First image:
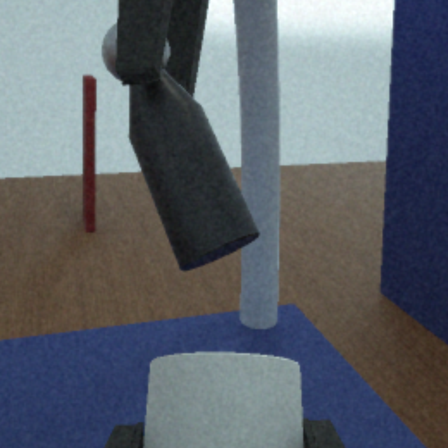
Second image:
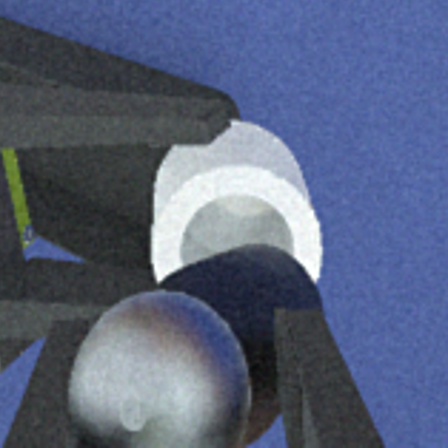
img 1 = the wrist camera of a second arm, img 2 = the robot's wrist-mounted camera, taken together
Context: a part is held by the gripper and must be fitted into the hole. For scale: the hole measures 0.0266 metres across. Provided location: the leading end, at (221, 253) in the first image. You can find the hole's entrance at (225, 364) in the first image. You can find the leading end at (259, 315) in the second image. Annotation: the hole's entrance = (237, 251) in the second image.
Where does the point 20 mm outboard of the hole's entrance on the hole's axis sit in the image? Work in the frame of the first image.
(226, 286)
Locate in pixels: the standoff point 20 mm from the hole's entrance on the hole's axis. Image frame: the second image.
(244, 298)
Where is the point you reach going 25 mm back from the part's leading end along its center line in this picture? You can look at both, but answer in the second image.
(234, 335)
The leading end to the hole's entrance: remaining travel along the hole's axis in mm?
30.3 mm
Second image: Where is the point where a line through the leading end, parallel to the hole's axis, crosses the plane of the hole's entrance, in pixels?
(247, 241)
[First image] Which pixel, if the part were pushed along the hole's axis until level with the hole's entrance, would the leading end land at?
(218, 365)
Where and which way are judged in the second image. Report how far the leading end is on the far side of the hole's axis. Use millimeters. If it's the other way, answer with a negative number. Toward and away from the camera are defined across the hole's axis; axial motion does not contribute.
-1.9
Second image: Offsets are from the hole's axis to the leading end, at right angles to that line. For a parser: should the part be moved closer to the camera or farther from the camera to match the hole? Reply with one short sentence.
It should be moved farther from the camera.
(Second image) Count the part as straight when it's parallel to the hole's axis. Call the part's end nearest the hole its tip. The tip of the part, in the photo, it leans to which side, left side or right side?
right
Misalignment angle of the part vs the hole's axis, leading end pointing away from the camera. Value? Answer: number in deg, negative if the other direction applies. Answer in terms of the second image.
24
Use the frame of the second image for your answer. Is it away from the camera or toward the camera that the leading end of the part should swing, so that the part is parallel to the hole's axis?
Toward
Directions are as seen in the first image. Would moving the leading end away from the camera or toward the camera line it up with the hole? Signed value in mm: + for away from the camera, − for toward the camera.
-2.7
